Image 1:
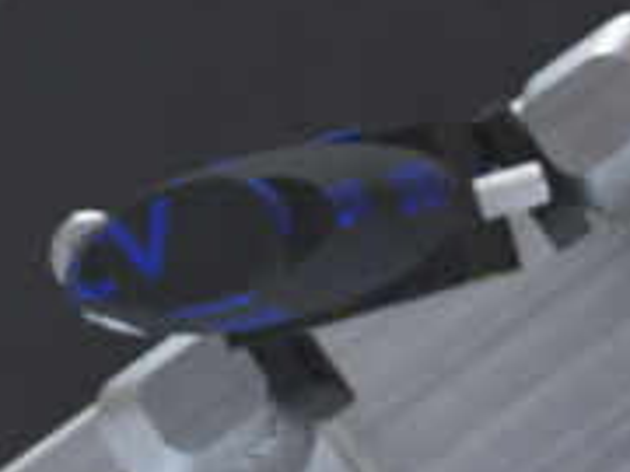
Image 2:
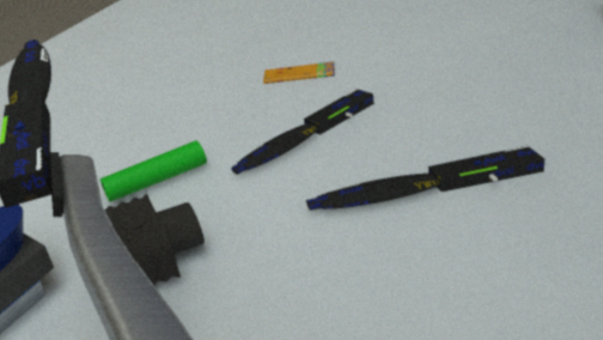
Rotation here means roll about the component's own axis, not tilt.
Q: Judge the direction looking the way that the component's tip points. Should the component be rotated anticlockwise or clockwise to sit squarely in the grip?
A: clockwise

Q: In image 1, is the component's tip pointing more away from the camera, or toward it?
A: toward

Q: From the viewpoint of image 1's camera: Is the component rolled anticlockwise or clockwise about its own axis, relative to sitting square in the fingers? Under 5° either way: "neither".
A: clockwise
